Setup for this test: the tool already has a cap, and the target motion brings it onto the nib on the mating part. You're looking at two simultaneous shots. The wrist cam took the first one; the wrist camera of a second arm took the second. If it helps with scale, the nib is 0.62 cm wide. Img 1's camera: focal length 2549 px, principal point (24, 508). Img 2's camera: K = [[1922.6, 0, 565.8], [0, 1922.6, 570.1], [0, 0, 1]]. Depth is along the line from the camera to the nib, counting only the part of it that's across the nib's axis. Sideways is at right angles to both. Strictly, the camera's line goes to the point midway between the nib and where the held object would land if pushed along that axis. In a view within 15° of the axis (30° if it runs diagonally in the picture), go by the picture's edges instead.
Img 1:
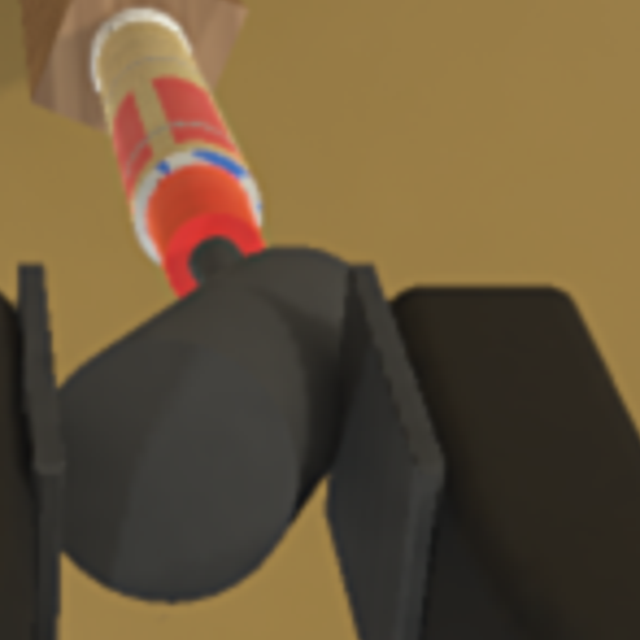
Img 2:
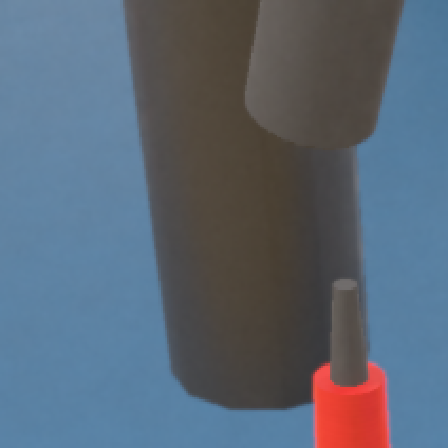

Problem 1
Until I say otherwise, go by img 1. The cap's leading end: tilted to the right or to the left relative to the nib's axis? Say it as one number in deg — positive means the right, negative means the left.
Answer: 11
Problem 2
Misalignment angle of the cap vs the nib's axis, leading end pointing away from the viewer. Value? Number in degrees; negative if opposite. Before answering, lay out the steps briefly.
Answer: Leading end at (291, 346)
30 mm back along its center line: (165, 470)
If it were straight, that would be at (388, 569)
The difference has a component of 162.7 px toward the viewer
At about 26.54 px/mm, that's 162.7 / 26.54 = 6.1 mm
Its rear end leans asin(6.1 / 30) = 12° that way, so its leading end points away from the viewer
Final answer: 12
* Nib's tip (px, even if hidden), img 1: (229, 299)
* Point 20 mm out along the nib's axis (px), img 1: (271, 409)
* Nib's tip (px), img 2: (345, 284)
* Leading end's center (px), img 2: (310, 113)
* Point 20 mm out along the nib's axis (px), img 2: (333, 27)
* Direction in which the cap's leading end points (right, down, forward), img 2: [-0.26, 0.69, 0.68]
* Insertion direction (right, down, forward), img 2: [-0.02, 0.82, 0.57]
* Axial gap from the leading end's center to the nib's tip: 14.0 mm
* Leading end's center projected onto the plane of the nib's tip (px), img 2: (320, 288)
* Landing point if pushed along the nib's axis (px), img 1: (260, 275)
